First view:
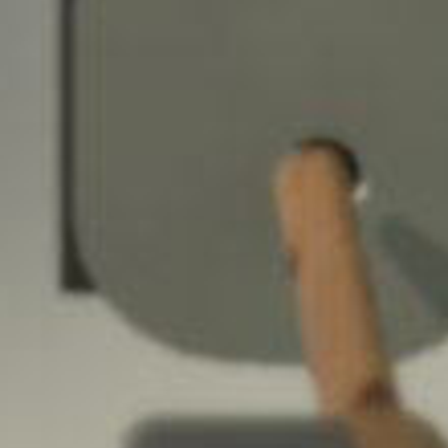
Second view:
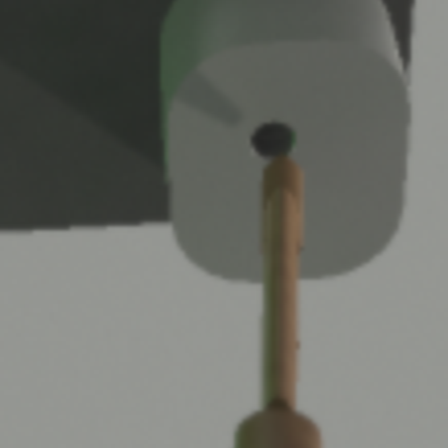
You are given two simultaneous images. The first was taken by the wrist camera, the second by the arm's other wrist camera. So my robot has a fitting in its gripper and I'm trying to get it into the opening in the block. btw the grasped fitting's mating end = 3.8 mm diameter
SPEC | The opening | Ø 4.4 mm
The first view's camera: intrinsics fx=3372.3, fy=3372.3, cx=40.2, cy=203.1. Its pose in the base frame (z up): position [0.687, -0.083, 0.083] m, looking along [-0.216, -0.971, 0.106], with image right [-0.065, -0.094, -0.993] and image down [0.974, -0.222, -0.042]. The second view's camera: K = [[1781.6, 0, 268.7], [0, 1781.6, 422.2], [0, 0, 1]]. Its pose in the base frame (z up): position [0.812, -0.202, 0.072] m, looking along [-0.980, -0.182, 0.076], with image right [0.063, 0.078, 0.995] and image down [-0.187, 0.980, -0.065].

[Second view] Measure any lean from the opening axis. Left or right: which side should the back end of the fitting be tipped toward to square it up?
Right
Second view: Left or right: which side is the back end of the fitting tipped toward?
Left
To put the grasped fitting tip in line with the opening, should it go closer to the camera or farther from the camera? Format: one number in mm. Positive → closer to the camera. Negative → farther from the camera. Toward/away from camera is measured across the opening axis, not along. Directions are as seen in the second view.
1.4
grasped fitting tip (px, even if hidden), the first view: (308, 168)
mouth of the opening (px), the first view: (322, 177)
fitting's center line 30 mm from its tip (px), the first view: (357, 403)
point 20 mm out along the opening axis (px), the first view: (307, 328)
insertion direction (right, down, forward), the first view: [0.11, -0.37, 0.92]
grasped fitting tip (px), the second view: (282, 162)
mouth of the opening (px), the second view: (273, 141)
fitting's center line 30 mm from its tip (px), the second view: (278, 372)
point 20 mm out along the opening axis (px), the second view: (295, 270)
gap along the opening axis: 1.9 mm
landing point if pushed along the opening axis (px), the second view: (280, 151)
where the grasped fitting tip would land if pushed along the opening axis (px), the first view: (310, 155)
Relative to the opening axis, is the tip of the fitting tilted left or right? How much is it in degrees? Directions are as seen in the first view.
left, 6 deg
